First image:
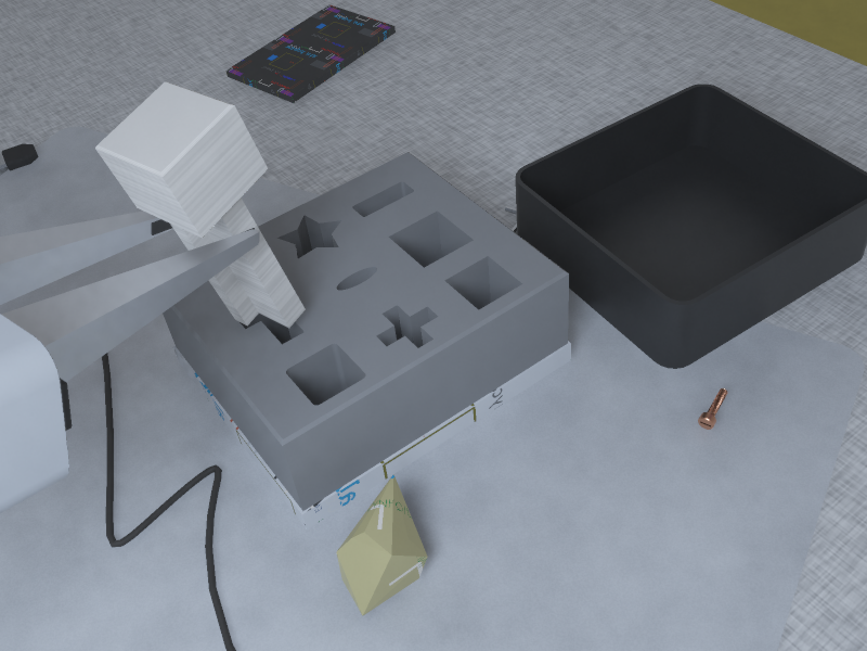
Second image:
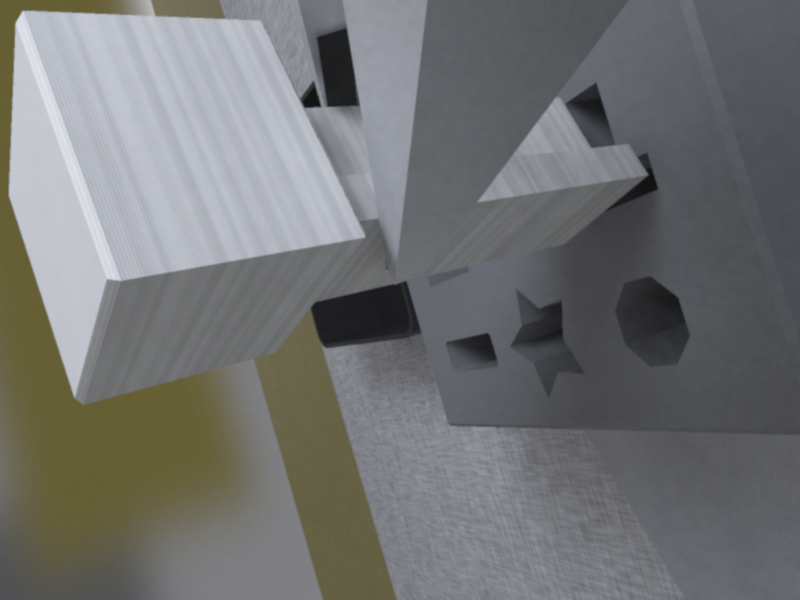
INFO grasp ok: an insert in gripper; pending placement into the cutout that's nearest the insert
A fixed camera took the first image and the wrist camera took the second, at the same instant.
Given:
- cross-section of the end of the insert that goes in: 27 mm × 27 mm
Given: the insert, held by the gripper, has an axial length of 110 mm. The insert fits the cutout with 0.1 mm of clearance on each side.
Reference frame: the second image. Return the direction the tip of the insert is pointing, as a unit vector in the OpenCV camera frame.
[0.79, -0.20, 0.59]

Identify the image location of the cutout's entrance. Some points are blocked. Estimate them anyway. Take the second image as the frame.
(597, 150)

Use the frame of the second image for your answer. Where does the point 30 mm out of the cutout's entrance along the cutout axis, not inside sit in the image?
(487, 171)

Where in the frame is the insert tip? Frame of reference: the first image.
(276, 309)

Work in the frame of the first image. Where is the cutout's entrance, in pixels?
(278, 321)

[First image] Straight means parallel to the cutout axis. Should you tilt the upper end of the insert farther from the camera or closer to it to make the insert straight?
farther

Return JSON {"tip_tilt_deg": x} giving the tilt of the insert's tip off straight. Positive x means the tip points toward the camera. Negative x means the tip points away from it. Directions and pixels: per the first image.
{"tip_tilt_deg": -4}

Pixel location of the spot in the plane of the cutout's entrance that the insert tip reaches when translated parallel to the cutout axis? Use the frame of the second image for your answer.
(595, 157)

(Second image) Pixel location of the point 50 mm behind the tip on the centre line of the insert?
(401, 183)

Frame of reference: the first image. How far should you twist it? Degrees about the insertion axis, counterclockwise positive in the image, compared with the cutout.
-16

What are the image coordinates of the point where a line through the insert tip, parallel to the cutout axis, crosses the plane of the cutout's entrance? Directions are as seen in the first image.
(279, 318)

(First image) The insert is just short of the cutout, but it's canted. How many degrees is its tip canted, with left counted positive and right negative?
-11°

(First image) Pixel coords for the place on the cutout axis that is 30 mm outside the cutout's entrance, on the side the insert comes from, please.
(264, 271)

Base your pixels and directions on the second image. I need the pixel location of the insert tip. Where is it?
(575, 161)

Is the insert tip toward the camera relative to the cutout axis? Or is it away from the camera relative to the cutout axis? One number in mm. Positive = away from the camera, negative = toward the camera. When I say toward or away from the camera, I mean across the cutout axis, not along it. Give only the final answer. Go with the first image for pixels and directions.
1.7

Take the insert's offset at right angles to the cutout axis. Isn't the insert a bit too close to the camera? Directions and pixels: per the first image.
No
